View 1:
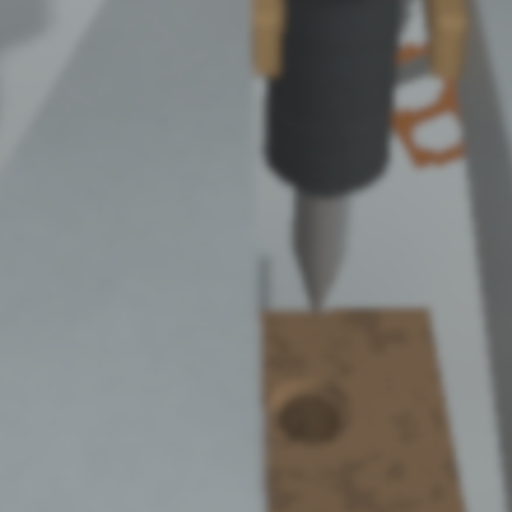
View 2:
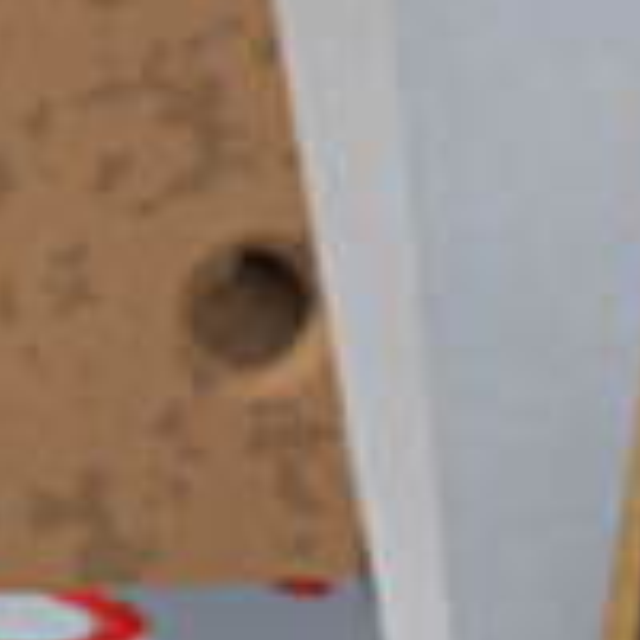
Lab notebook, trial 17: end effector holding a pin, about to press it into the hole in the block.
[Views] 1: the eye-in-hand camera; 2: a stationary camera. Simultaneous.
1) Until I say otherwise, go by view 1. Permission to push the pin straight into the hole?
Yes. It's lined up and straight, so push it straight in.
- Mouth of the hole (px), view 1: (309, 410)
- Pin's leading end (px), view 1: (316, 310)
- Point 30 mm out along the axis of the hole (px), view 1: (329, 88)
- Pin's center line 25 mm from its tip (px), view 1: (333, 30)
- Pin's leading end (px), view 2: (346, 401)
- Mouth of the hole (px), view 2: (256, 316)
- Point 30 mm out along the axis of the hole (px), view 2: (547, 594)
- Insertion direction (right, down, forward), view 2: [-0.17, -0.28, 0.94]
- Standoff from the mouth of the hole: 10 mm
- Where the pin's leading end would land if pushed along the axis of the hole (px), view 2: (256, 314)
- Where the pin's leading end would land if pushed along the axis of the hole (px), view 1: (310, 411)
